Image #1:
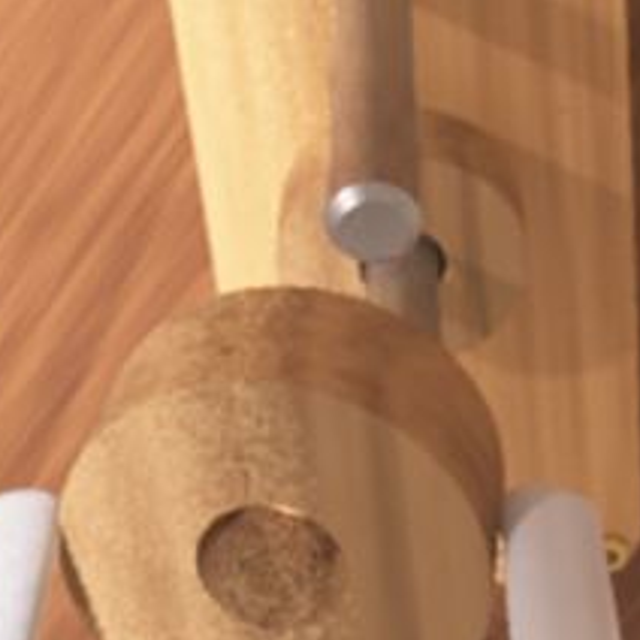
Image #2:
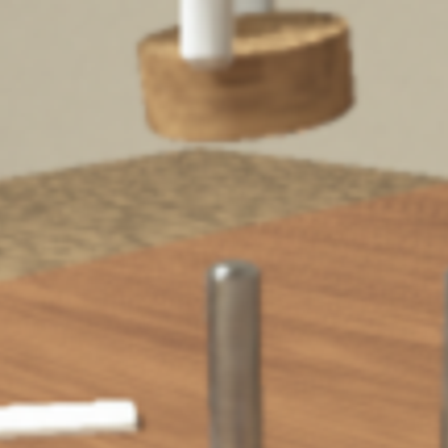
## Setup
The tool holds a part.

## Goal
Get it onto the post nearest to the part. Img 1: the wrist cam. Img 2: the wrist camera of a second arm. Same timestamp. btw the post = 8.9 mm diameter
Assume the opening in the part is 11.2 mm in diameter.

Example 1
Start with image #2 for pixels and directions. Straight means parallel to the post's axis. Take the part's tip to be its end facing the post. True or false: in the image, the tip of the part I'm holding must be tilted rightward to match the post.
False
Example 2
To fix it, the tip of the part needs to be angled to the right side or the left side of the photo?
It needs to be angled to the left side.
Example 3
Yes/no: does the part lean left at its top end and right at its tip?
yes
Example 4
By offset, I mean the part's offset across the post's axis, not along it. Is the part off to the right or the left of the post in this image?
The right
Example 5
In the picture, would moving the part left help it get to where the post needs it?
Yes
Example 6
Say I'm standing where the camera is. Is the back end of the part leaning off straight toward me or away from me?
Toward
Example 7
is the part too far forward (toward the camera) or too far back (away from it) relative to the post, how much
too far forward, 6.1 mm
